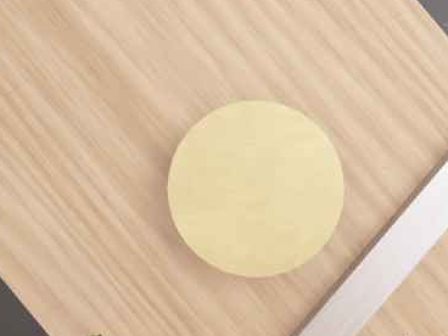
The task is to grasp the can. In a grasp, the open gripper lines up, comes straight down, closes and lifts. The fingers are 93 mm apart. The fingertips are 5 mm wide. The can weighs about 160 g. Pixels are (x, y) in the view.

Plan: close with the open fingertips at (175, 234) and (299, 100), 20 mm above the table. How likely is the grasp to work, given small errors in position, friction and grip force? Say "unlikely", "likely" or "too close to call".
likely
